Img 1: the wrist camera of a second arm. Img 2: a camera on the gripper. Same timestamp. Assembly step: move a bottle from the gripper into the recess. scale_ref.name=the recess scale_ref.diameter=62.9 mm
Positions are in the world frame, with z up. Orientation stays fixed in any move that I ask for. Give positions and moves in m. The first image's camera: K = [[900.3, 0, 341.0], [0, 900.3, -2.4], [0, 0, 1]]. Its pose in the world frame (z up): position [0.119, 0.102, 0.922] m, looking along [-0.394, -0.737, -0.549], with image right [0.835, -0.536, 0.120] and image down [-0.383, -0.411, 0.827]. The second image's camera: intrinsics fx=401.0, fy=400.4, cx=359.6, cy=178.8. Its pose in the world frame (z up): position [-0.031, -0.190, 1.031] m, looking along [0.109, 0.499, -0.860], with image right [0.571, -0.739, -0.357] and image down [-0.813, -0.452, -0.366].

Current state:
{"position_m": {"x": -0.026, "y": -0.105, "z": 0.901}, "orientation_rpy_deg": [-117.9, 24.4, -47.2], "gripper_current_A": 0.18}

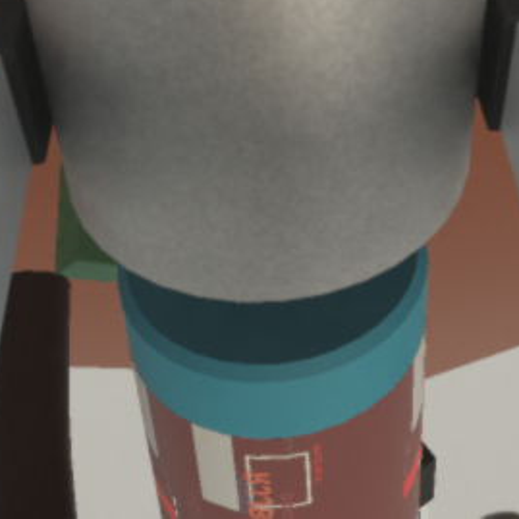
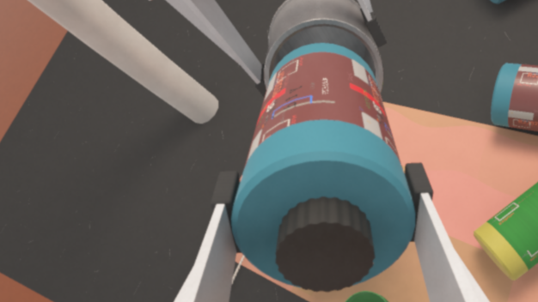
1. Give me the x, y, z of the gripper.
{"x": -0.026, "y": -0.105, "z": 0.901}
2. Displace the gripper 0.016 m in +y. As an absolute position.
{"x": -0.026, "y": -0.089, "z": 0.901}
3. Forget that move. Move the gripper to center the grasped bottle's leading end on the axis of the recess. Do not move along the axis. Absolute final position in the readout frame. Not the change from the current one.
{"x": -0.026, "y": -0.106, "z": 0.899}
